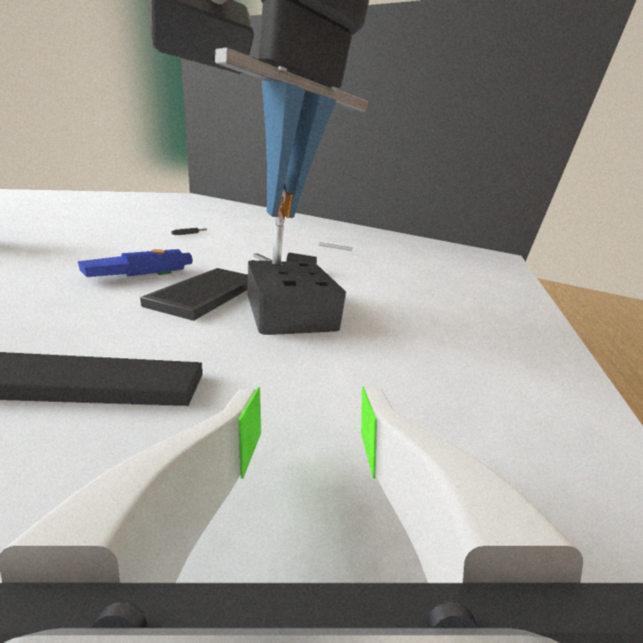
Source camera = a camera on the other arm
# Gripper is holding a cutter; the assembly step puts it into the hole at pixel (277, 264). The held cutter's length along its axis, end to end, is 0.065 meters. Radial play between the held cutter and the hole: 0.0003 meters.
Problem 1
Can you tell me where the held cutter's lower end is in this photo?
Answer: (276, 264)
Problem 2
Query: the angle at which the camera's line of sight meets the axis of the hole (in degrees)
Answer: 74 degrees
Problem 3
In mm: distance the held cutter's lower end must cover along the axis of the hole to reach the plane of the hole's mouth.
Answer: 3.2 mm
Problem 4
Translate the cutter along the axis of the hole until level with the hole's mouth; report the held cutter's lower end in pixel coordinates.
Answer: (276, 268)
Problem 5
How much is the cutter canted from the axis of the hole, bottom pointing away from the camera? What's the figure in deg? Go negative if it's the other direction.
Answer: -2
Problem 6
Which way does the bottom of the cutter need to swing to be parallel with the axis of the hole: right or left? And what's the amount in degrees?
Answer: Right, 1 degree
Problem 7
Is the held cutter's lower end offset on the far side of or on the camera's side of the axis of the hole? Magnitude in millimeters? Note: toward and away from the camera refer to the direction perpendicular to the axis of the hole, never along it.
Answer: Unclear from this view: probably between 18.0 mm to the camera's side and 5.0 mm to the camera's side. I'd look again from closer, or from another side.
